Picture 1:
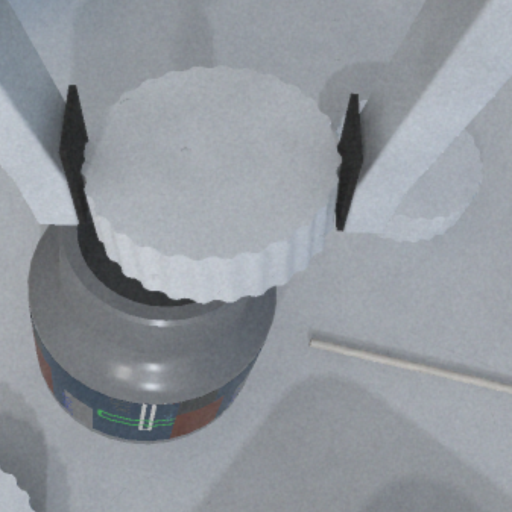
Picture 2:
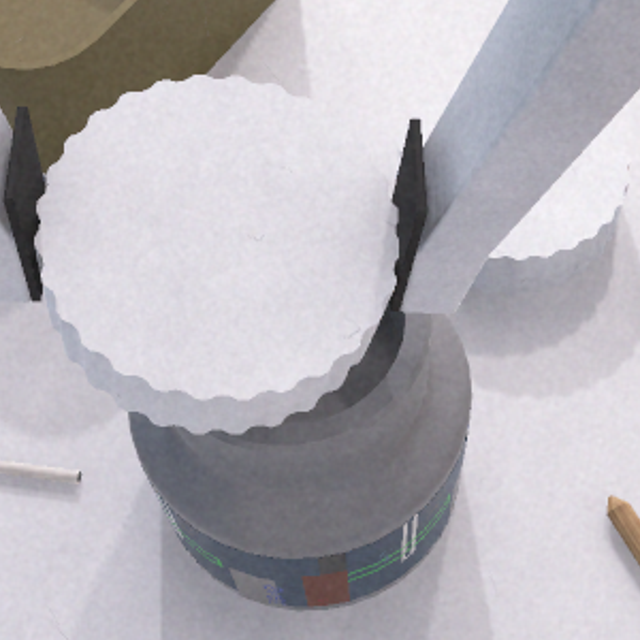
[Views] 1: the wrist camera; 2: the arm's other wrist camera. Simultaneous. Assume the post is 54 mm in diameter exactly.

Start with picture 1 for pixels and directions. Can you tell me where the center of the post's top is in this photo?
[163, 230]
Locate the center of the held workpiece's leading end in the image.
[214, 200]
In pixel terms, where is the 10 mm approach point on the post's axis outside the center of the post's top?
[166, 209]
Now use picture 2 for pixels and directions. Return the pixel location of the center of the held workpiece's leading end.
[215, 274]
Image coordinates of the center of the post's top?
[286, 317]
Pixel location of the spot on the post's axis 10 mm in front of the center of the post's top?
[282, 290]
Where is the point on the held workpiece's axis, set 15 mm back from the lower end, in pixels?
[219, 233]
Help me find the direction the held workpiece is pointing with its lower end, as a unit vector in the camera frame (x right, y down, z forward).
[-0.09, 0.37, 0.92]
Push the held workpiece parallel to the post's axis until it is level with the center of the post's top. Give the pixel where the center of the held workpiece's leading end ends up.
[226, 319]
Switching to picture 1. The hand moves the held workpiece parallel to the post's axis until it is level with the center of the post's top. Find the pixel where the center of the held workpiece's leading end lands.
[206, 234]
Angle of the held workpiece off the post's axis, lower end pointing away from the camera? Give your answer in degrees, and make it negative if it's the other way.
-4
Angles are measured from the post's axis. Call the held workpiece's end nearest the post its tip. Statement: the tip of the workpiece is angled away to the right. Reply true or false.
true
